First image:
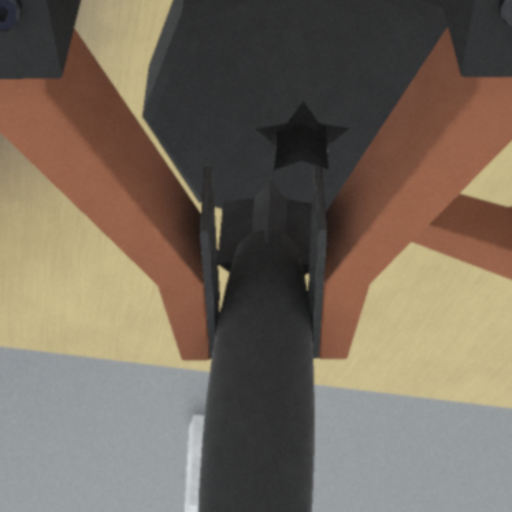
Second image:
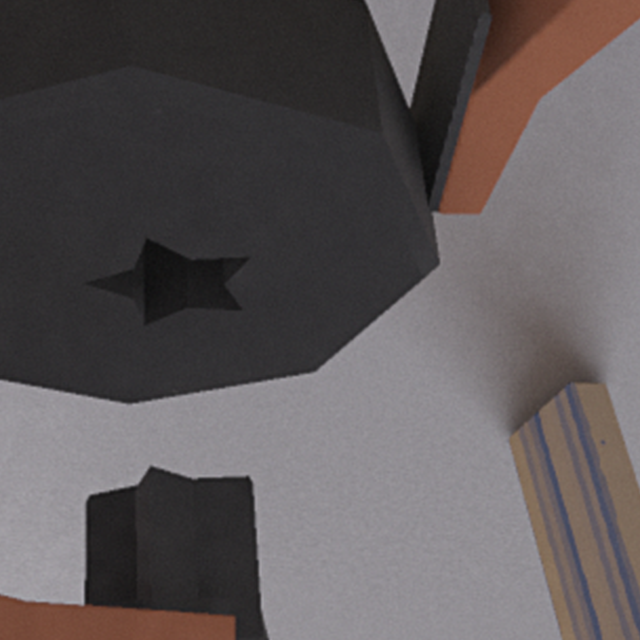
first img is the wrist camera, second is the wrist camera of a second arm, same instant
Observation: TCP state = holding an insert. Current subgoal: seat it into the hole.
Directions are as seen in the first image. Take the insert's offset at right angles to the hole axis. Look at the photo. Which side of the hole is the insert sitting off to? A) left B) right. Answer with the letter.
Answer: A
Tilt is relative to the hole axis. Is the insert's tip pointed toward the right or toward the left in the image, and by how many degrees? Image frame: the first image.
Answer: Toward the right, 3°
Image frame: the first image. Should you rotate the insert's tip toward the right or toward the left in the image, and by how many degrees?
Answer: Toward the left, 3°
